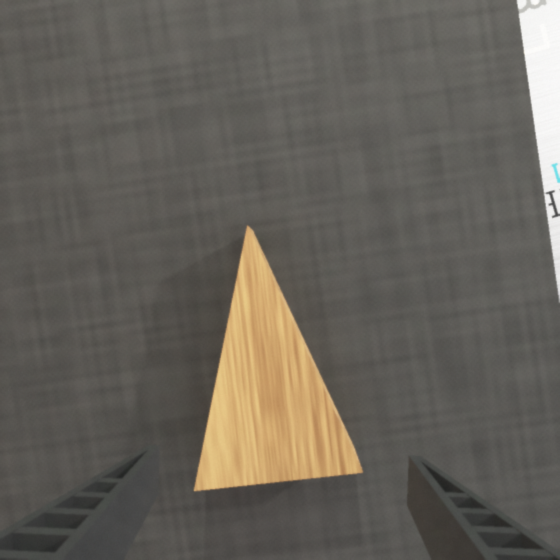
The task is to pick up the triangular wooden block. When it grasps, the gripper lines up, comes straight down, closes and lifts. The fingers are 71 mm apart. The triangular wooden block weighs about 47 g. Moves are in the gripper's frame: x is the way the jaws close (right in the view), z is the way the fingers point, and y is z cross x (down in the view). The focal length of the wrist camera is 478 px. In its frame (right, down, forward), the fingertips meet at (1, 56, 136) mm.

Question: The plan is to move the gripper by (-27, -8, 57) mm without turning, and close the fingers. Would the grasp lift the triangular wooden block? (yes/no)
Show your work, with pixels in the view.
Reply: Open fingertips: (130, 389) and (305, 395)
Their height above the table: 10 mm
Way in: a finger hits the triangular wooden block at (307, 388).
Answer: no

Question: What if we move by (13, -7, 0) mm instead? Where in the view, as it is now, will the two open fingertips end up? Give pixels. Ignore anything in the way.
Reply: (204, 446) and (454, 456)

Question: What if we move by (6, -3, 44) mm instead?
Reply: (206, 414) and (394, 421)

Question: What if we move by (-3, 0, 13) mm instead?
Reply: (162, 451) and (388, 460)

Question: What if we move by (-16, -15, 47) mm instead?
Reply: (152, 379) and (336, 386)
